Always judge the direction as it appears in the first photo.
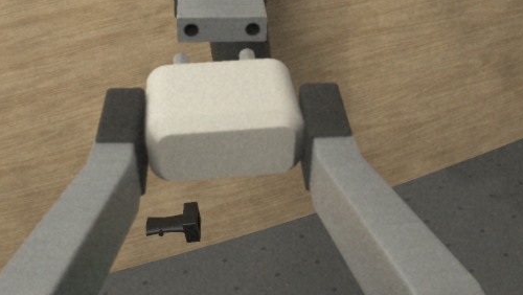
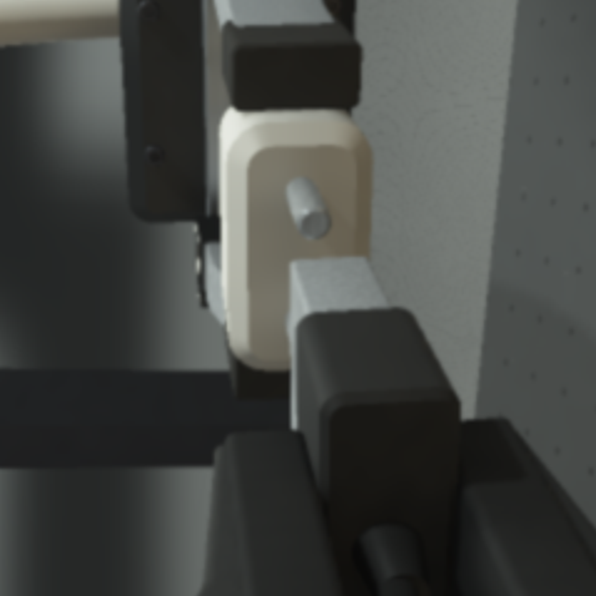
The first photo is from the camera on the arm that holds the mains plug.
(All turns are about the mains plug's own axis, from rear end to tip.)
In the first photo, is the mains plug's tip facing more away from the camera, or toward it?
away
